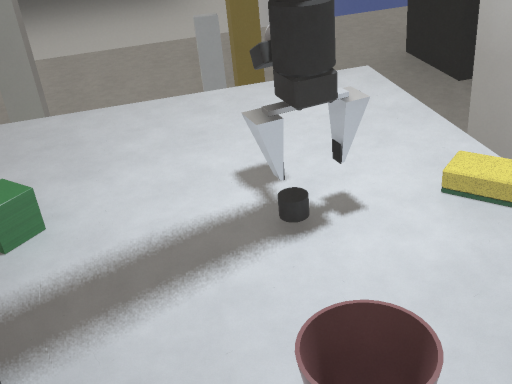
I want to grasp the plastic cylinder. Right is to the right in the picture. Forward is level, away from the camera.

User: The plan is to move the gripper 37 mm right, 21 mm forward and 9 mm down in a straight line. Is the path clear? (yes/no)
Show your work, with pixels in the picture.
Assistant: Path of the gripper's tip: (309, 169) to (341, 164)
Height above the table: 59 mm to 50 mm
Nothing is in the way.
Answer: yes
